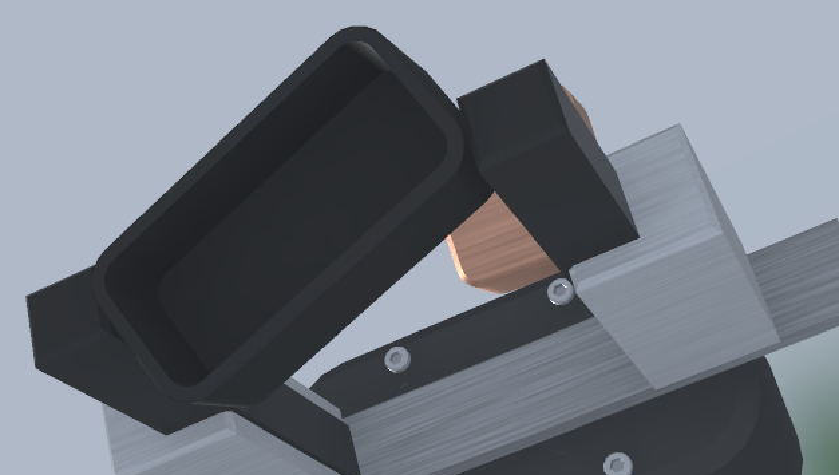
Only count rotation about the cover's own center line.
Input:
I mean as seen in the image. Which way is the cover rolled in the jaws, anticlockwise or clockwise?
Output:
anticlockwise
